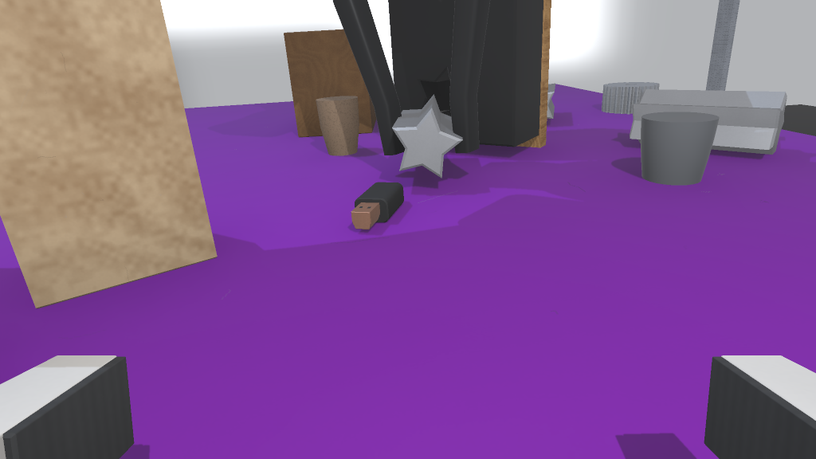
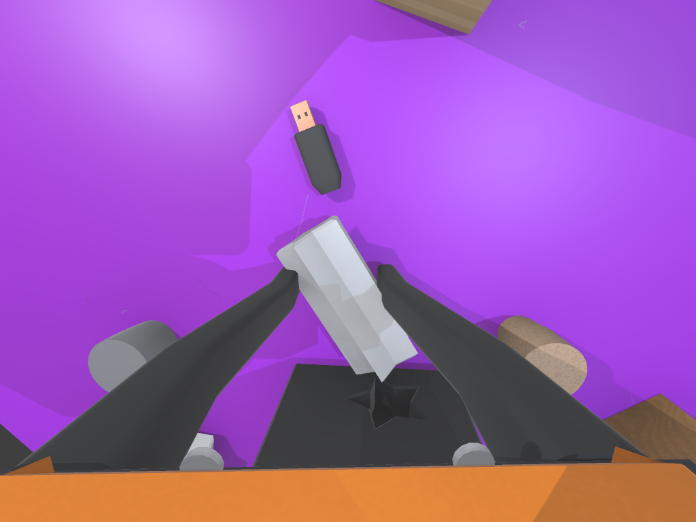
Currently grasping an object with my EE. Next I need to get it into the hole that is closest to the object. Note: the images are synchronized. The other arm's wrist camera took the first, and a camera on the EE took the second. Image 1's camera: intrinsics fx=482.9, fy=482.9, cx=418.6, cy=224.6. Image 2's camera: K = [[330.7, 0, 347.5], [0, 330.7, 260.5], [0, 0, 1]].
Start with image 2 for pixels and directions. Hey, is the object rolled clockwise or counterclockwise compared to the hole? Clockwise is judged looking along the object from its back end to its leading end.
Counterclockwise
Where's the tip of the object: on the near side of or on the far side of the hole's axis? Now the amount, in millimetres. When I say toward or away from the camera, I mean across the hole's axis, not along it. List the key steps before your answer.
Image 2: leading end at (388, 359), hole at (387, 399)
Image 1: leading end at (428, 123), hole at (439, 98)
Let g be the gap along the axis, d the offset away from image 2's camera, and s the offset to the right in image 2
s ≈ -0.4 mm
In image 2 it looks 18.7 mm out along the axis: 0.8 g + 0.6 d = 18.7
In image 1 it looks 13.4 mm across the axis (down is positive): 0.96 d - 0.26 s = 13.4
Solving: g = 13.0 mm, d = 13.8 mm
Final answer: 13.8 mm to the far side
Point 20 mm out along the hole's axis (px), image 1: (422, 102)
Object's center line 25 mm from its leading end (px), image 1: (427, 129)
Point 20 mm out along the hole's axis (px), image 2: (389, 361)
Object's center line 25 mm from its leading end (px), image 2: (363, 318)
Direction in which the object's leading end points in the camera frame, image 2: [0.52, 0.83, 0.19]
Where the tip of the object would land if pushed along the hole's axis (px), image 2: (387, 381)
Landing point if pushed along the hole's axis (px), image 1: (439, 120)
